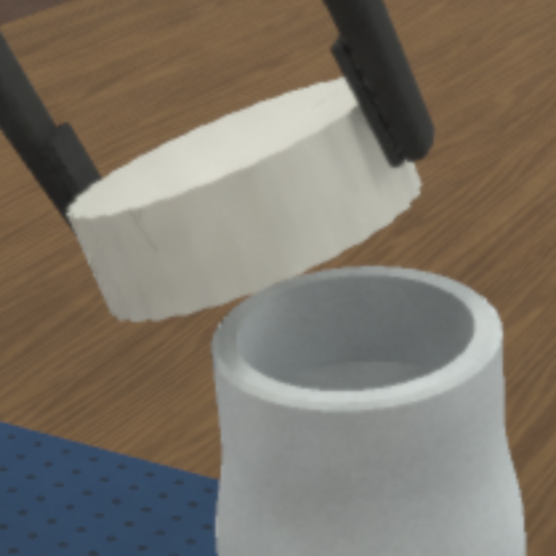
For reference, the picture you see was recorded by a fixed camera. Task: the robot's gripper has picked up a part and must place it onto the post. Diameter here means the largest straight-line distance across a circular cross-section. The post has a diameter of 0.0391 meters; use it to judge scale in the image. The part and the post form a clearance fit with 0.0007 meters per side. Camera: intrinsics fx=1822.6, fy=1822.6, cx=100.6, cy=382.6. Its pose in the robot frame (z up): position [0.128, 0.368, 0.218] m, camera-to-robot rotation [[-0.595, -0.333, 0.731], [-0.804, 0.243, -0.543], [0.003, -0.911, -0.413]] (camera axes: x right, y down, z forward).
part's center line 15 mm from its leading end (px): [221, 146]
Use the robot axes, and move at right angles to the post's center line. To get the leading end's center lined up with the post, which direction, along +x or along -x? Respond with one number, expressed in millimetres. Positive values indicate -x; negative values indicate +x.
13.9
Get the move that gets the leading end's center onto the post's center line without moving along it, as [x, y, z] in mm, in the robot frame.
[-13.9, -3.1, 0.5]
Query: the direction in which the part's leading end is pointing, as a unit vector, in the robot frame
[-0.35, -0.24, -0.91]
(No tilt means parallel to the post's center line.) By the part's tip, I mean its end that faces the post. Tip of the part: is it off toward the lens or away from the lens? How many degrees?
Toward the lens, 12°
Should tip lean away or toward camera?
away
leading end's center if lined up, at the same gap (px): [350, 267]
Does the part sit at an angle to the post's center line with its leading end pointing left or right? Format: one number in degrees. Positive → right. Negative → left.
17
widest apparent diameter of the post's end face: 279 px
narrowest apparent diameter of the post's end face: 134 px
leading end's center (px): [263, 246]
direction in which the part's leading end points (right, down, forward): [0.40, 0.88, 0.25]
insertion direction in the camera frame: [0.13, 0.86, 0.50]
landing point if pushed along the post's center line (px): [269, 307]
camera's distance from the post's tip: 24.9 cm
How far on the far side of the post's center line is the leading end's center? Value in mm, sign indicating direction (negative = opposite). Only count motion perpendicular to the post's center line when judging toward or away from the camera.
8.6
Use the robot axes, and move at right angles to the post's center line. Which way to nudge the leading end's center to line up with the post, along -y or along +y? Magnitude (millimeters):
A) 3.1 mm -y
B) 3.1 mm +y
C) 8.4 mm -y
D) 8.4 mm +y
A
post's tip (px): [354, 330]
